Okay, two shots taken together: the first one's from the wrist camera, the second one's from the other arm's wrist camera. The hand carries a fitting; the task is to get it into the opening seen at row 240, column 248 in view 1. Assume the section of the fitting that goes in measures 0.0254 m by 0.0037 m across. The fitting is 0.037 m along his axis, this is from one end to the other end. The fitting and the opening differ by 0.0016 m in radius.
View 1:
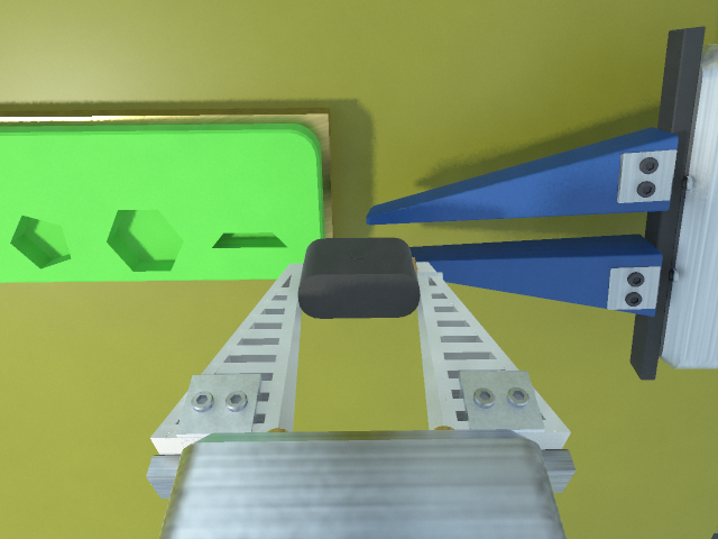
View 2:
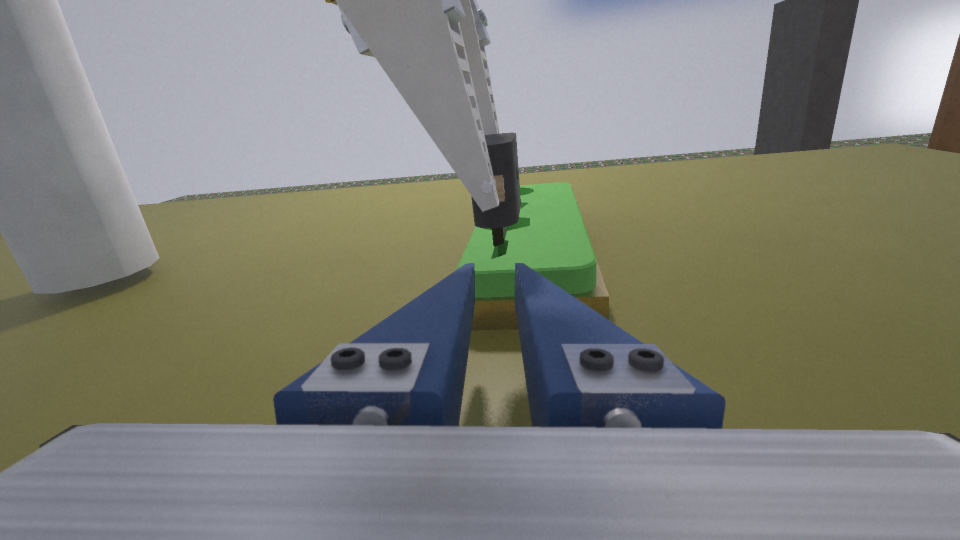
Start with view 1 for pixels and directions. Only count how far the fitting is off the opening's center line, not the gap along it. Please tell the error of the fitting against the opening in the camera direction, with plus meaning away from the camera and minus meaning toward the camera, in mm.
-18.2 mm

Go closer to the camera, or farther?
Farther.

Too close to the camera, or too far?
Too close.

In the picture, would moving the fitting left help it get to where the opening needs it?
Yes
